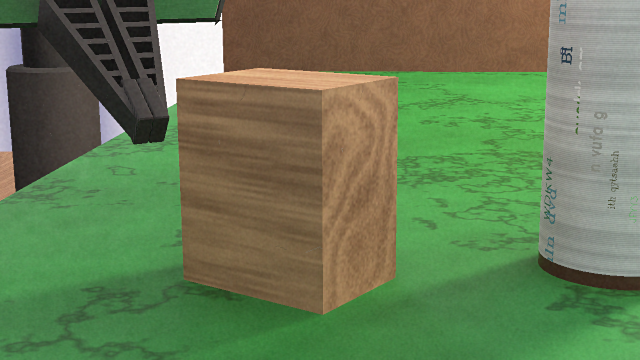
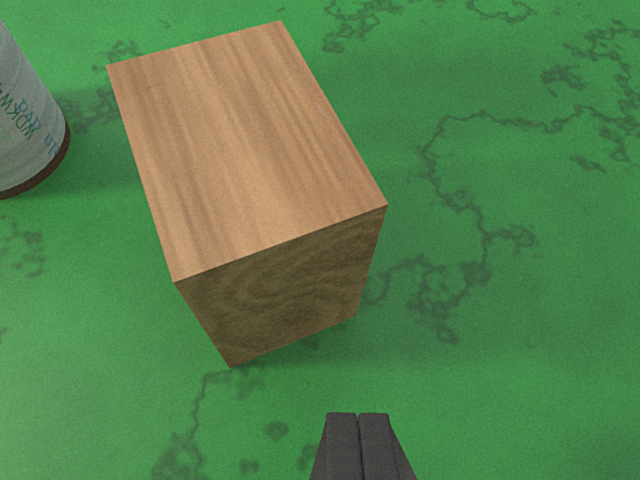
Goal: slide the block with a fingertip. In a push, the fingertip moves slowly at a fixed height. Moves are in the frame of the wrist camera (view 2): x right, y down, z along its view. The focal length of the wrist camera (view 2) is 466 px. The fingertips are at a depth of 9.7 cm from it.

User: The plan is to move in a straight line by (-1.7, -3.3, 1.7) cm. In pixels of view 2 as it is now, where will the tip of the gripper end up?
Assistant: (281, 268)

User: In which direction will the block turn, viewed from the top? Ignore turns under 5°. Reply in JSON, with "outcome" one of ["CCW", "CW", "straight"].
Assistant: {"outcome": "straight"}
